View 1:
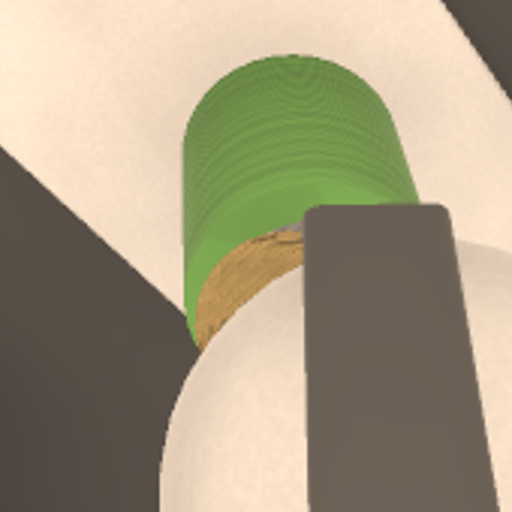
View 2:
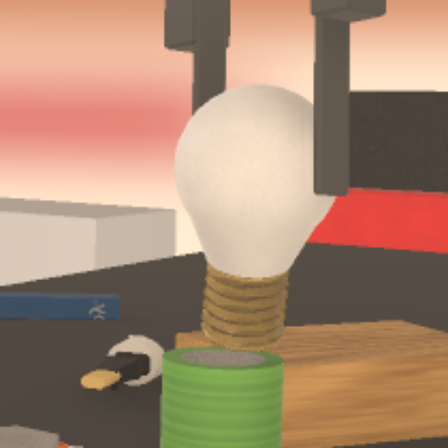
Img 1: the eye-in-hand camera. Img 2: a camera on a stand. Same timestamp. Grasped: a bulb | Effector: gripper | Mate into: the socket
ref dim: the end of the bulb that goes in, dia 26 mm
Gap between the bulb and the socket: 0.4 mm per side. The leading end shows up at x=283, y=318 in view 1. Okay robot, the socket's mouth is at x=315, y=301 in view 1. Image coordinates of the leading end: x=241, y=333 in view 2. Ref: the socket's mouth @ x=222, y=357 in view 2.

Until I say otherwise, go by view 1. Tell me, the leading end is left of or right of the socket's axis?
Left

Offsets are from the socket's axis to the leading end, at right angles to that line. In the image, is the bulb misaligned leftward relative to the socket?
Yes

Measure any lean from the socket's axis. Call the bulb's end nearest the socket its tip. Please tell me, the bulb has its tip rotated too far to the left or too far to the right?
Too far to the left.

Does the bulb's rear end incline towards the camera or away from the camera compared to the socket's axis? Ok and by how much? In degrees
15° towards

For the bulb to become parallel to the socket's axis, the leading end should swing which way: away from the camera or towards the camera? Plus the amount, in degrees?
15° towards

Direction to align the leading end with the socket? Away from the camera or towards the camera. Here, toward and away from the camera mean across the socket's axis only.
Away

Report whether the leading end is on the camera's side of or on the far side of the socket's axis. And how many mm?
3 mm to the camera's side
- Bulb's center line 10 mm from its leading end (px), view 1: x=301, y=341
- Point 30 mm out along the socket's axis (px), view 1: x=338, y=433
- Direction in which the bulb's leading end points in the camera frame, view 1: [-0.31, -0.40, 0.86]
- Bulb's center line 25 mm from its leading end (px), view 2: x=248, y=262
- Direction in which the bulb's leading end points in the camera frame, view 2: [-0.02, 0.90, 0.43]
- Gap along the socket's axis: 8 mm
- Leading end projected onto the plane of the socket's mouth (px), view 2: x=240, y=357
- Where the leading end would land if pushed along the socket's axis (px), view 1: x=279, y=288

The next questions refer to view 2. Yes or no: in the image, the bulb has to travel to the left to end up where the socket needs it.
Yes
